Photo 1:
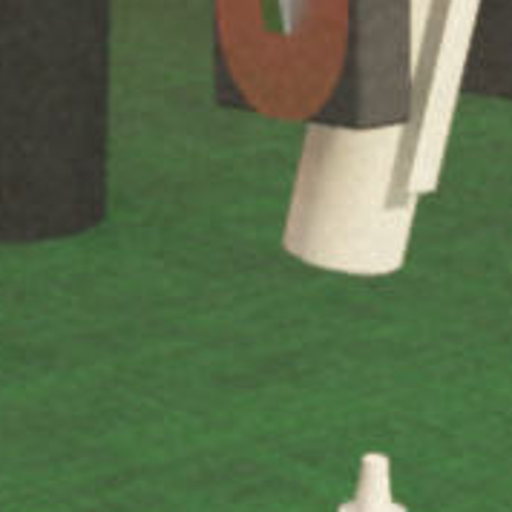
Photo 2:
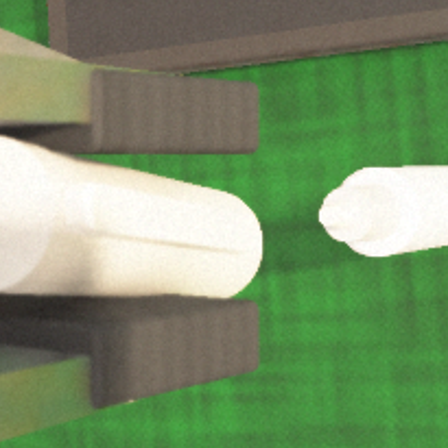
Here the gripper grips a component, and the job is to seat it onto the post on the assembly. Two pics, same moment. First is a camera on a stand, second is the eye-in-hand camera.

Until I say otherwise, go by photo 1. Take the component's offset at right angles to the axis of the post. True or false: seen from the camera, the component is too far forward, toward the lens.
False
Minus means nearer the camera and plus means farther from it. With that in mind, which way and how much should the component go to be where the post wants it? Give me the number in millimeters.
-2 mm
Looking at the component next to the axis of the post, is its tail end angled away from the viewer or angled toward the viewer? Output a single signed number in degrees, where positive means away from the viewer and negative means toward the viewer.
-1
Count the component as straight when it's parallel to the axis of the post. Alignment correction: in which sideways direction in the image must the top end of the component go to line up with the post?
Left
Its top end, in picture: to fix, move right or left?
left
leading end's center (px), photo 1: [341, 254]
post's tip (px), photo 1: [375, 458]
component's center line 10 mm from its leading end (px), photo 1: [363, 155]
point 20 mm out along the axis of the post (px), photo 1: [386, 263]
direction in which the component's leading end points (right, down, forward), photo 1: [-0.10, 0.89, 0.44]
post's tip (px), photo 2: [327, 216]
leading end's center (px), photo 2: [211, 245]
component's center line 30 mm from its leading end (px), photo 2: [72, 225]
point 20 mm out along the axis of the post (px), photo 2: [246, 223]
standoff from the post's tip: 20 mm
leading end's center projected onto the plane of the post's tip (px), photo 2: [295, 235]
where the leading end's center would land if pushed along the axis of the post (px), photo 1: [331, 451]
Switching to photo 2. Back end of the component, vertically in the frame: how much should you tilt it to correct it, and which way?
6°, down
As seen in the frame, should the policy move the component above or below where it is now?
Above
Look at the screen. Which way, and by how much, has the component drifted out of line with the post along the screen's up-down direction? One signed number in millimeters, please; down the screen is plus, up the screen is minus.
+2 mm
